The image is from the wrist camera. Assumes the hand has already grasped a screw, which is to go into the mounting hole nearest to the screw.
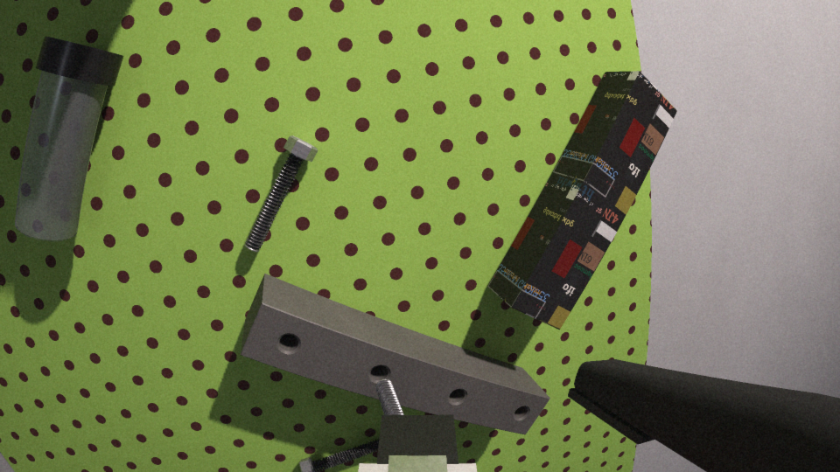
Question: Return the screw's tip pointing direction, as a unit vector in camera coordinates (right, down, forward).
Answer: [-0.28, -0.39, 0.88]
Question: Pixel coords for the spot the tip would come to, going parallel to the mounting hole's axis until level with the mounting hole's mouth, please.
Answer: [380, 375]
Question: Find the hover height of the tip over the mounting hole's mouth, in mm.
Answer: 5.8 mm
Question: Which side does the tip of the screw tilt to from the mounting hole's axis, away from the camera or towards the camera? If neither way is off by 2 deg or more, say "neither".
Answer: Towards
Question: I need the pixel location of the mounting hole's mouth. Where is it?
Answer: [379, 374]
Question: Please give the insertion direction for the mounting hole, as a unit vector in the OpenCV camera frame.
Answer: [-0.28, -0.28, 0.92]
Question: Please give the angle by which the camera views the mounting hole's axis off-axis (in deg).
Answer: 35 deg
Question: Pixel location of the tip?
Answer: [383, 385]
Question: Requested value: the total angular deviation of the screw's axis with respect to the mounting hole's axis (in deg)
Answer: 7 deg
